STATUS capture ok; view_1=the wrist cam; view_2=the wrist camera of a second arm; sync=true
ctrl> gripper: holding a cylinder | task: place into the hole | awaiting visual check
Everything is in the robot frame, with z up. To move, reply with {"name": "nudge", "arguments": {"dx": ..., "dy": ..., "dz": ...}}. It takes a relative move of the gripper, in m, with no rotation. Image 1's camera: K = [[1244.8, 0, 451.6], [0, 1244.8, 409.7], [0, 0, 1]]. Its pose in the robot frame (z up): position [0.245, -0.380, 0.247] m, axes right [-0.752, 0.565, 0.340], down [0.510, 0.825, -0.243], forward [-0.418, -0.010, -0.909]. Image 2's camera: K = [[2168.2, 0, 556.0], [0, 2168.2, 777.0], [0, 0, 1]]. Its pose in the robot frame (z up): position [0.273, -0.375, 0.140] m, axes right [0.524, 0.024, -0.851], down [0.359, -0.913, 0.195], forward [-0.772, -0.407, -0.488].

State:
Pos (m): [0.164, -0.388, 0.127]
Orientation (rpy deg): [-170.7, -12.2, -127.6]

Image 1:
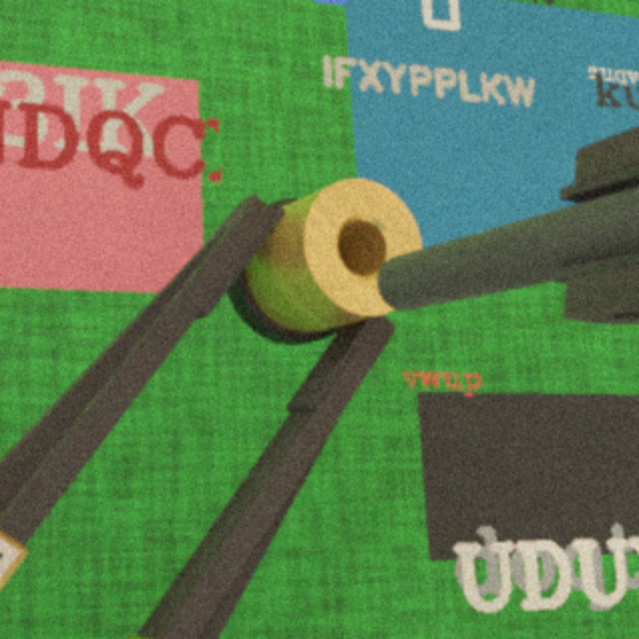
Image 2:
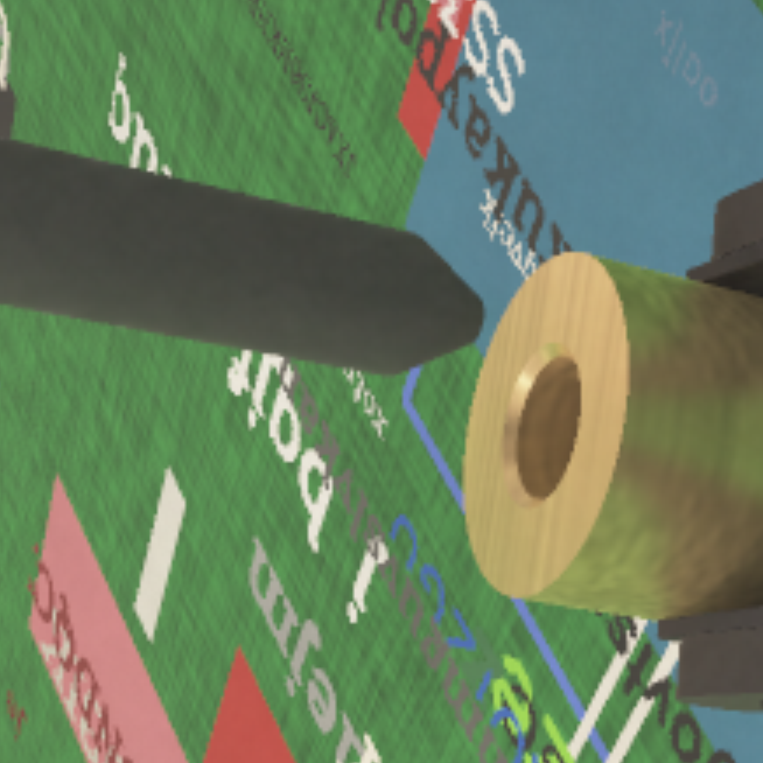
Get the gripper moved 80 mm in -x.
{"name": "nudge", "arguments": {"dx": -0.080, "dy": 0.000, "dz": 0.000}}
